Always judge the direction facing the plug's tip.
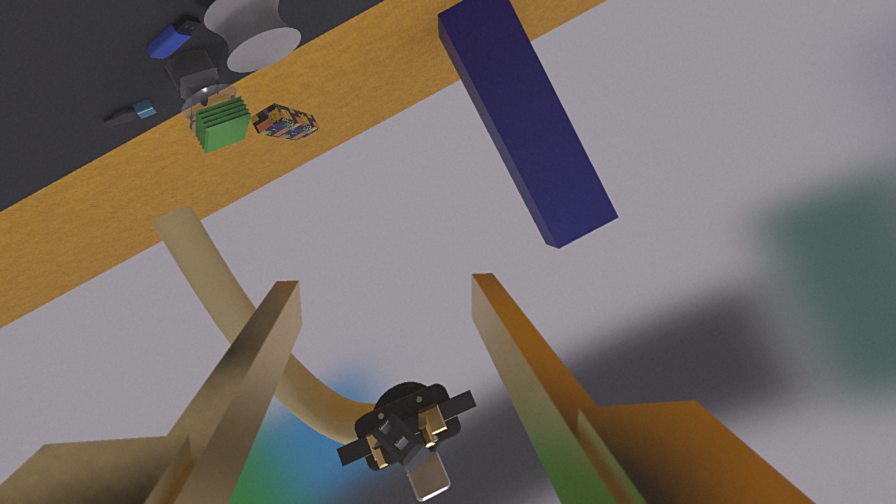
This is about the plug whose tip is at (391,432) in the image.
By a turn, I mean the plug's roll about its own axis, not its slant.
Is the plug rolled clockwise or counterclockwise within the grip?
Counterclockwise

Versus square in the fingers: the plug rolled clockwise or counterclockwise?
Counterclockwise
